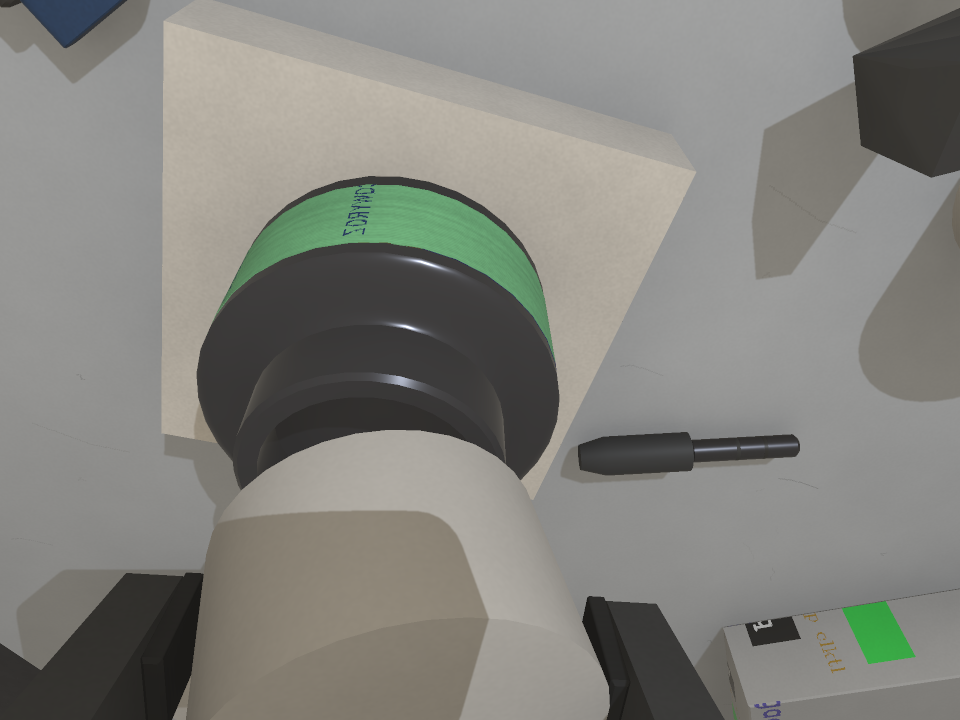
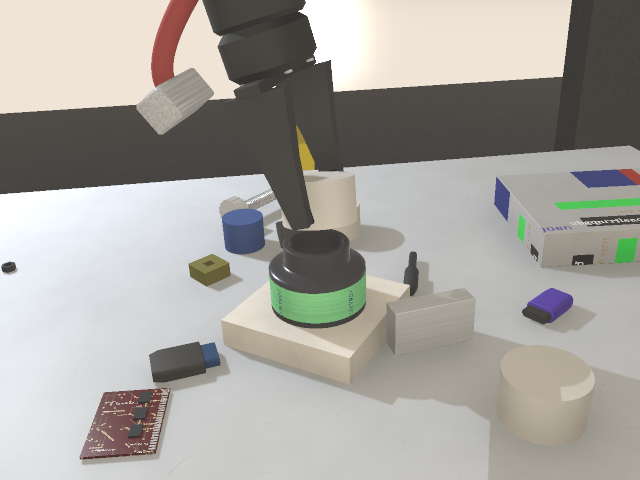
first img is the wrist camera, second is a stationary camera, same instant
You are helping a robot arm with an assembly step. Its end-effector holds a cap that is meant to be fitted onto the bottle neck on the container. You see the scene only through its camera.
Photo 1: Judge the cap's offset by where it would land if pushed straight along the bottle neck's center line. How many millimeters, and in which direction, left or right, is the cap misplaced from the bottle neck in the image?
3 mm, right
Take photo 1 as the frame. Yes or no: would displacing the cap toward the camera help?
Yes
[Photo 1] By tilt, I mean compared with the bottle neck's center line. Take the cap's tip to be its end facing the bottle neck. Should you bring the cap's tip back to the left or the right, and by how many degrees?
The right, 11.3°
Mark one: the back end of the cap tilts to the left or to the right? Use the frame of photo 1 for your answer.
right
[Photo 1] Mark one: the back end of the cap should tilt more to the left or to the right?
left
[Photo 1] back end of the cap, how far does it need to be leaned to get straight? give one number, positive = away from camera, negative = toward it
+7.1°
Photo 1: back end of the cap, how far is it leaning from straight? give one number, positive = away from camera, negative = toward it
-7.1°
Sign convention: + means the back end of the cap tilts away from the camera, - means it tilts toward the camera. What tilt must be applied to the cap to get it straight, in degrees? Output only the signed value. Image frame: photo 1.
+7.1
